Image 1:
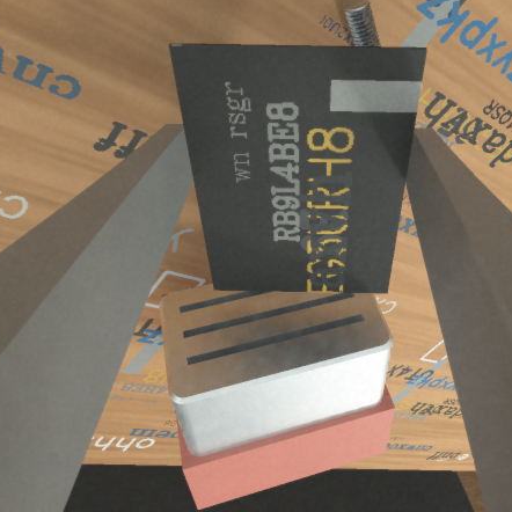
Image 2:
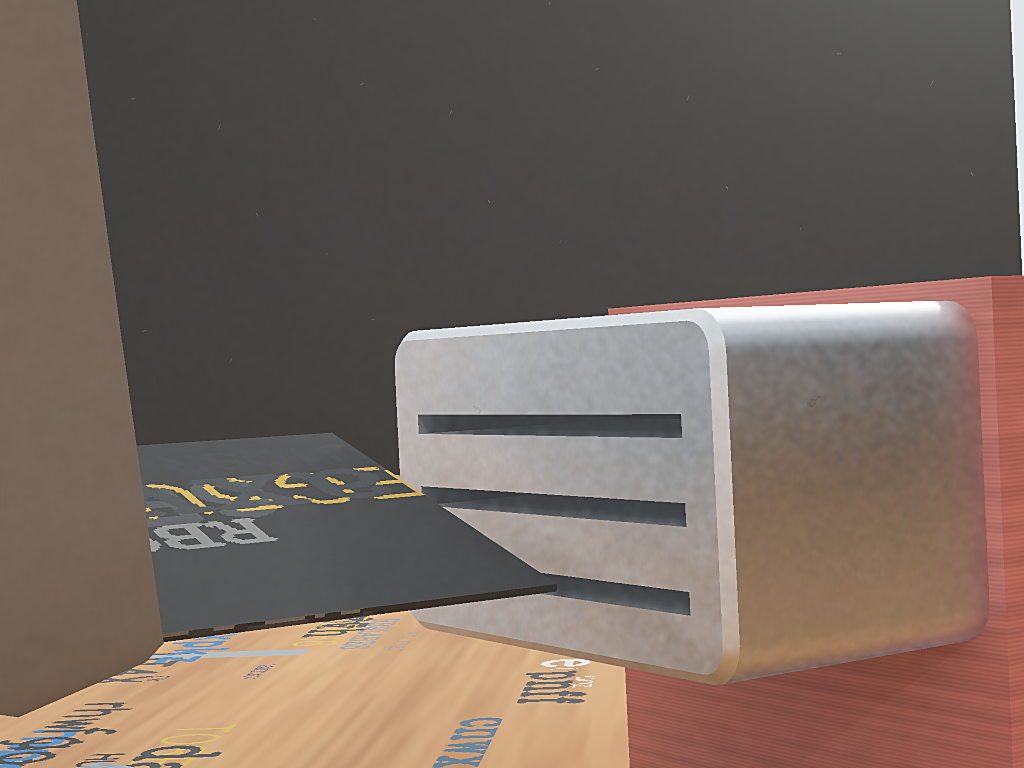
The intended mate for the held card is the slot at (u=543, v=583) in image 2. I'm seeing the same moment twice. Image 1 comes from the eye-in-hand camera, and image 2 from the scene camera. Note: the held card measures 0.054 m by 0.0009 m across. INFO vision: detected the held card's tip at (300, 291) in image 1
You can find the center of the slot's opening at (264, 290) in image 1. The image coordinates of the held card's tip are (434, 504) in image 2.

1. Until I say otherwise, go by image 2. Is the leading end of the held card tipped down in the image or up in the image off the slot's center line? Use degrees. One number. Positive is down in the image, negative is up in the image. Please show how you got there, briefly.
Leading end at (434, 504)
30 mm back along its center line: (201, 525)
If it were straight, that would be at (202, 526)
The difference has a component of 0.7 px up in the image
At about 9.0 px/mm, that's 0.7 / 9.0 = 0.1 mm
Its tail end leans asin(0.1 / 30) = 0° that way
=> 0

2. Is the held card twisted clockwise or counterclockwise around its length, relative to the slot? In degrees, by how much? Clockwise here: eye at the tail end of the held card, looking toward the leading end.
Clockwise, 17°

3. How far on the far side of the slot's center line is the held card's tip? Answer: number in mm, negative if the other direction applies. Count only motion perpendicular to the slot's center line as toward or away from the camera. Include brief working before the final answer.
Image 2: leading end at (434, 504), slot at (543, 583)
Image 1: leading end at (300, 291), slot at (264, 290)
Let g be the gap along the axis, d the offset away from image 2's camera, and s the offset downward in image 2
s ≈ -10.8 mm
In image 2 it looks 11.7 mm out along the axis: 0.84 g + 0.55 d + 0.02 s = 11.7
In image 1 it looks 11.1 mm across the axis (right is positive): 0.96 d - 0.27 s = 11.1
Solving: g = 8.6 mm, d = 8.5 mm
=> 8.5

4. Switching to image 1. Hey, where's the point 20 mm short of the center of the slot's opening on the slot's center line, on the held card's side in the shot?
(261, 251)

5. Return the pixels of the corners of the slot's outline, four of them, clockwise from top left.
(179, 306), (343, 268), (345, 274), (180, 313)

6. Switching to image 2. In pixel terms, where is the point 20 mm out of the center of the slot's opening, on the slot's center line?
(395, 602)

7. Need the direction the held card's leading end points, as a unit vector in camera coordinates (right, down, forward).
[0.84, -0.04, 0.54]

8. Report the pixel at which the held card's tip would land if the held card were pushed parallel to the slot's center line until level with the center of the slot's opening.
(495, 498)

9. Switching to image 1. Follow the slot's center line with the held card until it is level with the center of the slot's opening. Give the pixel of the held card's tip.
(301, 307)

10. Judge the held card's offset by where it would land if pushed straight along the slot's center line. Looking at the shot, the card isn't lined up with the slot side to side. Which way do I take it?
Left

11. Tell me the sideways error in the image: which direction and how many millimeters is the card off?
Right, 11.5 mm
